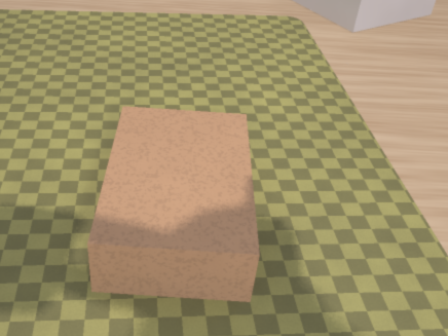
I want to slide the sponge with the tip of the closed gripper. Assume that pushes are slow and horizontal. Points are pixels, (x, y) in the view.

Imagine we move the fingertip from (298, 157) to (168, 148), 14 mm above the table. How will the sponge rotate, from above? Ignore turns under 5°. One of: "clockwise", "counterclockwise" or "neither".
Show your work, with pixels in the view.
In the view, it goes mostly left.
The center of mass is at (178, 191).
The push's line passes above the center of mass.
Pushing left, above the center of mass, turns it counterclockwise.
Answer: counterclockwise
